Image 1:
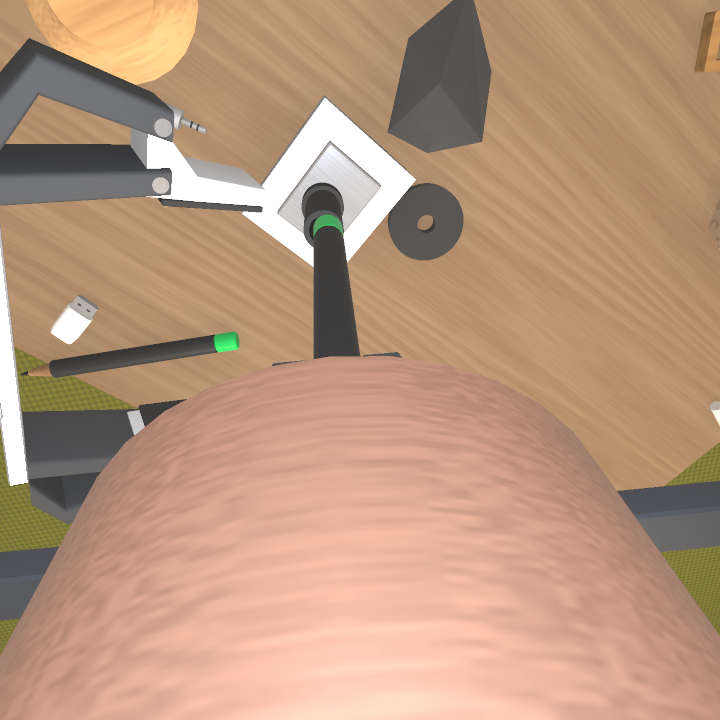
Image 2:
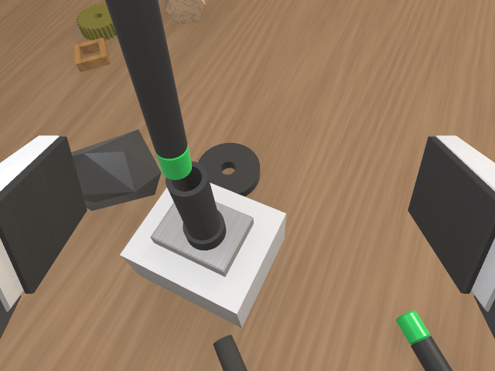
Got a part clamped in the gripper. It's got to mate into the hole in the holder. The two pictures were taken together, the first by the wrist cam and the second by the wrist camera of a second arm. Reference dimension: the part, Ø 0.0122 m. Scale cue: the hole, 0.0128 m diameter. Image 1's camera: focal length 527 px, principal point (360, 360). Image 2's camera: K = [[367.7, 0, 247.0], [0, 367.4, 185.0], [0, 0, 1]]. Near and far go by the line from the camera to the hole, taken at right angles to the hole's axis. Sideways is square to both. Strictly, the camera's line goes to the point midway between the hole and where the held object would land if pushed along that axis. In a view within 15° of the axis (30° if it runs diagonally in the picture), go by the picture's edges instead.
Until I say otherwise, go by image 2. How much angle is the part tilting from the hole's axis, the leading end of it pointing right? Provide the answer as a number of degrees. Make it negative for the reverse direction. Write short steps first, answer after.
Leading end at (177, 168)
50 mm back along its center line: (150, 68)
If it were straight, that would be at (138, 70)
The difference has a component of 11.6 px right
At about 3.53 px/mm, that's 11.6 / 3.53 = 3.3 mm
Its back end leans asin(3.3 / 50) = 4° that way, so its leading end points left
So: -4
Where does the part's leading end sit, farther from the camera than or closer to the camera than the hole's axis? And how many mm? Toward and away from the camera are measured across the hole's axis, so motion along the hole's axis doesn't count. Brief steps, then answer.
Image 2: leading end at (177, 168), hole at (186, 178)
Image 1: leading end at (327, 228), hole at (323, 230)
Let g be the gap along the axis, d the offset away from image 2's camera, and s the offset to the right in image 2
s ≈ -2.2 mm
In image 2 it looks 4.9 mm out along the axis: 0.57 g + 0.82 d + 0.01 s = 4.9
In image 1 it looks 1.7 mm across the axis (right is positive): 0.99 d + 0.15 s = 1.7
Solving: g = 5.7 mm, d = 2.1 mm
So: 2.1 mm farther
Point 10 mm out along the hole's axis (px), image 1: (324, 237)
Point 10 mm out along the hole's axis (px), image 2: (181, 164)
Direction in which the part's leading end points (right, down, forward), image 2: [-0.01, 0.54, 0.84]
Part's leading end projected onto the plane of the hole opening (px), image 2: (180, 176)
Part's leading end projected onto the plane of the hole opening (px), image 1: (327, 224)
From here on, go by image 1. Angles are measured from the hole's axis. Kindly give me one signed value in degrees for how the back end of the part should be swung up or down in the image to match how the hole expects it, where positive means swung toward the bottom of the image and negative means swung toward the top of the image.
-4°
